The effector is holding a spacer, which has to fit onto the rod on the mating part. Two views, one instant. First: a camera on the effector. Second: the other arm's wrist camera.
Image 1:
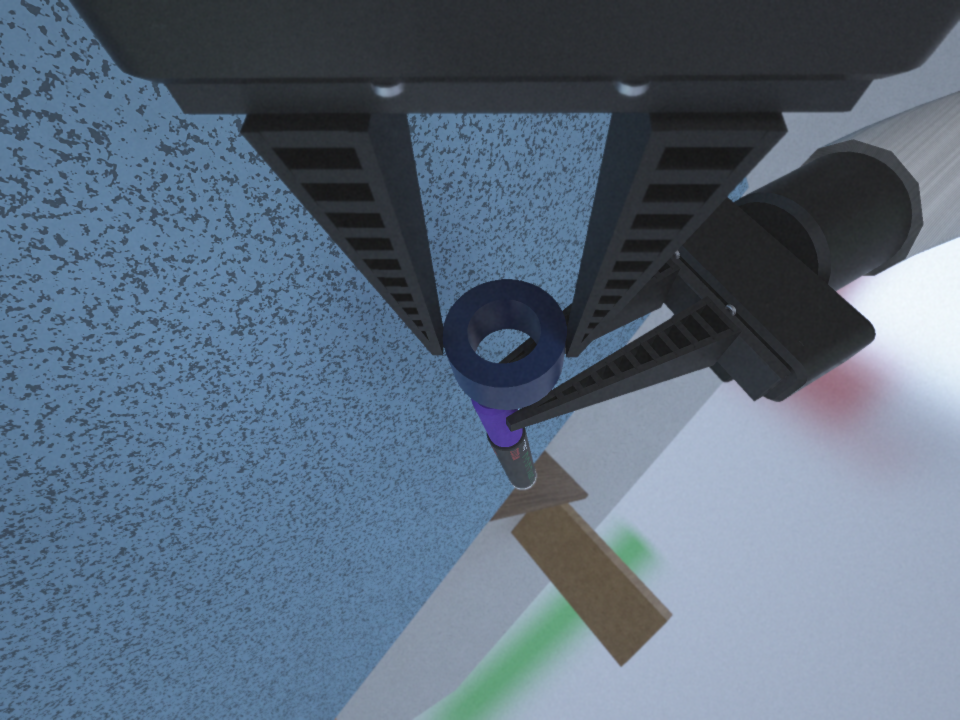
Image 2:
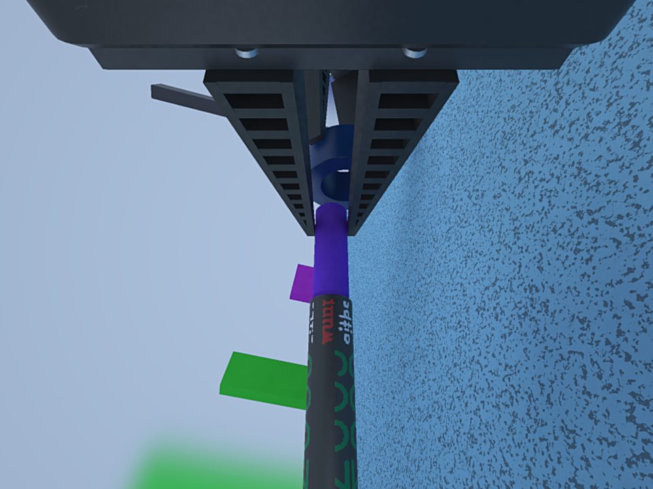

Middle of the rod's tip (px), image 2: (331, 209)

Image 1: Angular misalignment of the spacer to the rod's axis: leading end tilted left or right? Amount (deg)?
Left, 3°

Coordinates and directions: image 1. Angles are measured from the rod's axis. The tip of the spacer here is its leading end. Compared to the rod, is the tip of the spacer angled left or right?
Left.
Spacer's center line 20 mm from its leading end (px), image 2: (344, 156)
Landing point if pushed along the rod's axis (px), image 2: (345, 195)
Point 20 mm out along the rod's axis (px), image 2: (331, 180)
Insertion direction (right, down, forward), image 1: [0.14, 0.40, 0.91]

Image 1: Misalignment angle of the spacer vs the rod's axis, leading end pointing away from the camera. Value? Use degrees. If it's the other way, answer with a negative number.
-1
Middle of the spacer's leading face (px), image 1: (507, 357)

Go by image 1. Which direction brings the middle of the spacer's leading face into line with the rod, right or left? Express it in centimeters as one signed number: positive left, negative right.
0.96

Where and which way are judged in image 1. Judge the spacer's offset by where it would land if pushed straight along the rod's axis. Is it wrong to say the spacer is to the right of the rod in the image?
No
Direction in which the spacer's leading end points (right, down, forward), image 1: [0.09, 0.42, 0.90]
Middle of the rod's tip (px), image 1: (491, 393)
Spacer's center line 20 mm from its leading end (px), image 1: (503, 330)
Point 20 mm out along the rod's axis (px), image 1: (483, 372)

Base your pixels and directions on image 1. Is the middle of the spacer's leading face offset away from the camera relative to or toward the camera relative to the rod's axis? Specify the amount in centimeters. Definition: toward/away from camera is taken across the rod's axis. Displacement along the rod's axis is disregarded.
Away, 0.97 cm

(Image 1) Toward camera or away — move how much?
9.7 mm toward the camera.
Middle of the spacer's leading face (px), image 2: (345, 186)
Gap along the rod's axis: 0.53 cm
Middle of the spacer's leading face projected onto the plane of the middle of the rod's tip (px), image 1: (508, 363)
